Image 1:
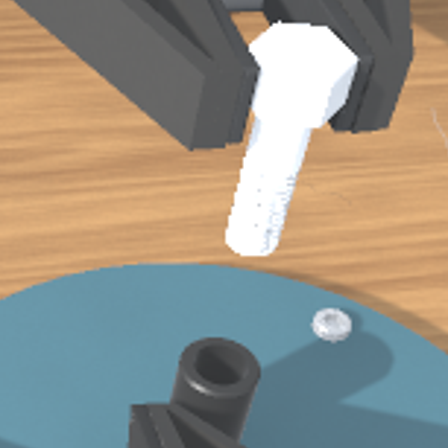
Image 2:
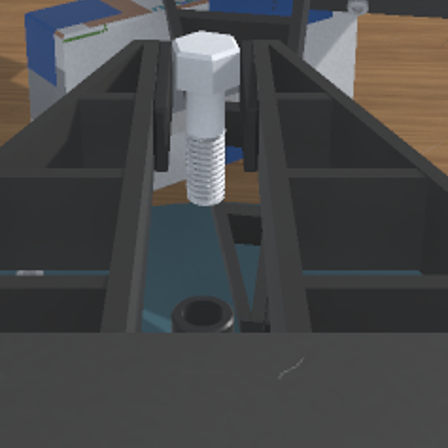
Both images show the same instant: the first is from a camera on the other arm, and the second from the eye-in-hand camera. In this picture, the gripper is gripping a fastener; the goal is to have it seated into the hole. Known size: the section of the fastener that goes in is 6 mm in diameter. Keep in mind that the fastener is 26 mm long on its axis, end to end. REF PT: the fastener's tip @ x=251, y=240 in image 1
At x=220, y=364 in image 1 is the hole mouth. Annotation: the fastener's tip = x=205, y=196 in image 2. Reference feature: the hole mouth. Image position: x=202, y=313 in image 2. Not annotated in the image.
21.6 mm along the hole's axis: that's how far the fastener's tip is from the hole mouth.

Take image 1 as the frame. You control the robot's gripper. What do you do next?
It's lined up and straight, so push it straight in.
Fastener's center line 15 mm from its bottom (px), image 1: x=280, y=134
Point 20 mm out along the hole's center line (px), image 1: x=252, y=249
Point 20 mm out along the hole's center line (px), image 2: x=203, y=205
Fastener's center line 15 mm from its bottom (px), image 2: x=205, y=108
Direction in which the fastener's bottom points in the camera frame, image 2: [0.00, 0.93, 0.38]
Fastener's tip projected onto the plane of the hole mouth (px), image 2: x=205, y=312
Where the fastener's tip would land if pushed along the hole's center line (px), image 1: x=217, y=365
